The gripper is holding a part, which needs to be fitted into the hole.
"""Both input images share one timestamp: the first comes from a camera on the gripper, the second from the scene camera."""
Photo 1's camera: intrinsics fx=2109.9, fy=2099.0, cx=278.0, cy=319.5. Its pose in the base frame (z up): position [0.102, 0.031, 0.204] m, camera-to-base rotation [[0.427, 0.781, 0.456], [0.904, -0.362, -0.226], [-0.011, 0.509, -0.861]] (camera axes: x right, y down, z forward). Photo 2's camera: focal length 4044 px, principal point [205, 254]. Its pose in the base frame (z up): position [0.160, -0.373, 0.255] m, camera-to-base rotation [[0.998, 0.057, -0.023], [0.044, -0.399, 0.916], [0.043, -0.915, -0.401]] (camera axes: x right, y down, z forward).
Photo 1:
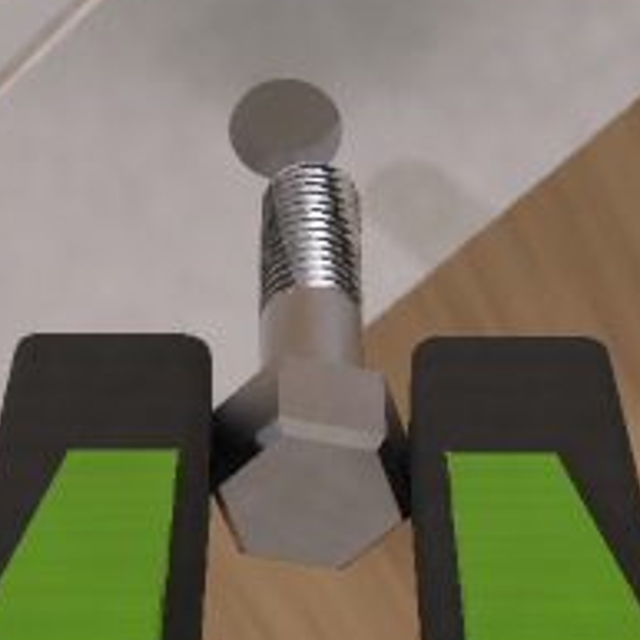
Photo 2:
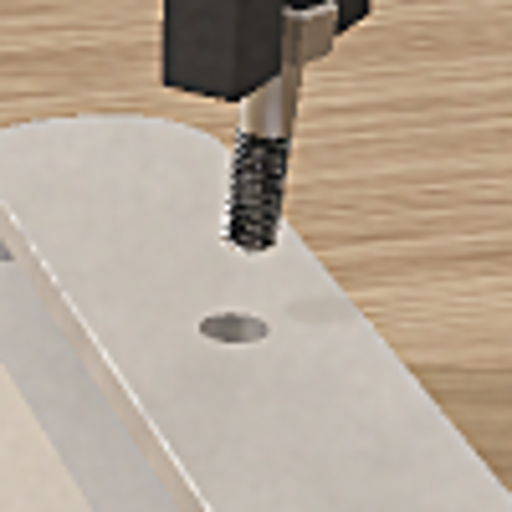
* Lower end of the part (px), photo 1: [311, 200]
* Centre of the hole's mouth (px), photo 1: [285, 130]
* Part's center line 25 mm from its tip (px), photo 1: [310, 468]
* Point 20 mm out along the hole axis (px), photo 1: [283, 284]
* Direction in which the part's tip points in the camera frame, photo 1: [0.01, -0.59, 0.80]
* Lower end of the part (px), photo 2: [247, 240]
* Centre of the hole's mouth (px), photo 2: [234, 328]
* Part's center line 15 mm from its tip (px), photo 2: [268, 107]
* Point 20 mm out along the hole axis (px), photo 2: [243, 148]
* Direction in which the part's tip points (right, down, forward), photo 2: [-0.13, 0.89, 0.44]
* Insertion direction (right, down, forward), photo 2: [-0.04, 0.92, 0.40]
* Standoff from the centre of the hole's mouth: 9.3 mm
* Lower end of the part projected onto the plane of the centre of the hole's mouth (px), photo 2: [243, 323]
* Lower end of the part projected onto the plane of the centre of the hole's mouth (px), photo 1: [310, 134]

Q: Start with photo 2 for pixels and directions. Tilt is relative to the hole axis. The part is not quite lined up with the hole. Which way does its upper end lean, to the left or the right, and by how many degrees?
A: To the right, 5°

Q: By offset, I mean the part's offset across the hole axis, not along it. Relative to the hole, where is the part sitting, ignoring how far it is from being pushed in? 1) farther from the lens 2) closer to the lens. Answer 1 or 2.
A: 1

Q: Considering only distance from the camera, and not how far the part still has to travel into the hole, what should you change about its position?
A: Move it closer to the camera

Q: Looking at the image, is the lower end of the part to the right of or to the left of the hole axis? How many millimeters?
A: Right, 0.9 mm

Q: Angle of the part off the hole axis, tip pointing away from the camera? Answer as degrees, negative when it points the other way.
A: 3

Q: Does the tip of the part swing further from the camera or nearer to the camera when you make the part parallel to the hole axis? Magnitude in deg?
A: Nearer, 3°

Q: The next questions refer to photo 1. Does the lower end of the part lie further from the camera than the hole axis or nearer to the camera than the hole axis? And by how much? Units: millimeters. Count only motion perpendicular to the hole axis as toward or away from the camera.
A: Further, 0.2 mm
